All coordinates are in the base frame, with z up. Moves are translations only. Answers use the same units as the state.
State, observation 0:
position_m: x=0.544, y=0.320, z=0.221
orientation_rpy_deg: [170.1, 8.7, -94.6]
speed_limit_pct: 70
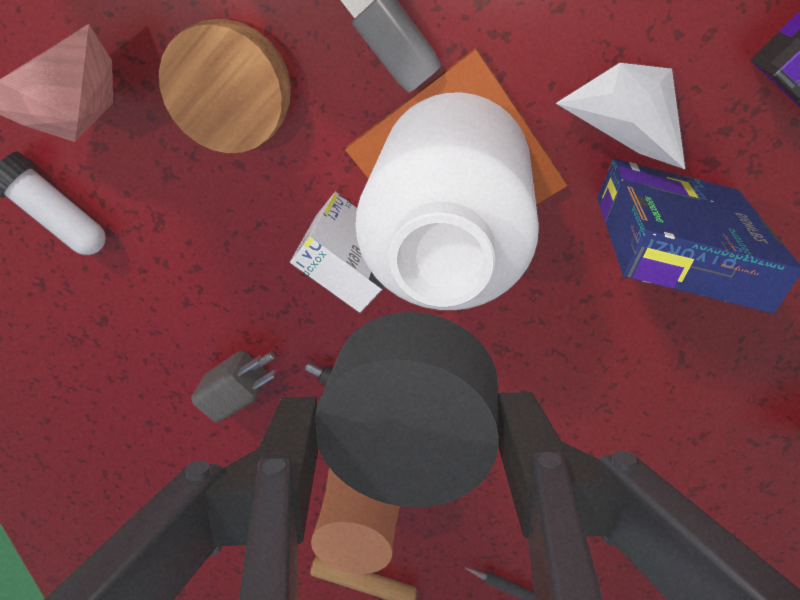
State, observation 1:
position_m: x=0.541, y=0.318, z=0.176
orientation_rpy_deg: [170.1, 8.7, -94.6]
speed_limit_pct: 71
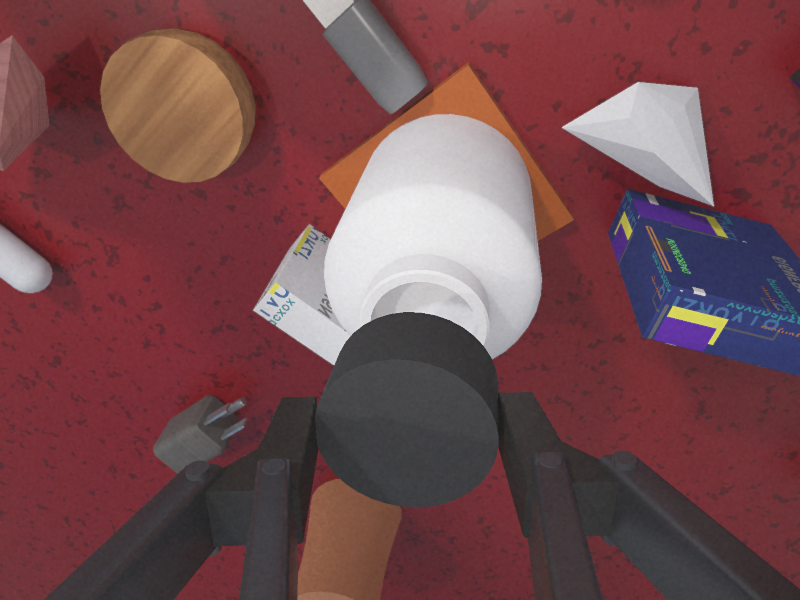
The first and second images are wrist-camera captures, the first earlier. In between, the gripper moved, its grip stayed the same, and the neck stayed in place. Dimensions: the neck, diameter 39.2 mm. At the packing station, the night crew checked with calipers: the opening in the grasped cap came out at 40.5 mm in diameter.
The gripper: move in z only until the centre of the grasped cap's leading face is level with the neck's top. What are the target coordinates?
x=0.541, y=0.318, z=0.153
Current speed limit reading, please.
71%
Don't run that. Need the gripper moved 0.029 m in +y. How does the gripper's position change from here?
x=0.000, y=0.029, z=0.000
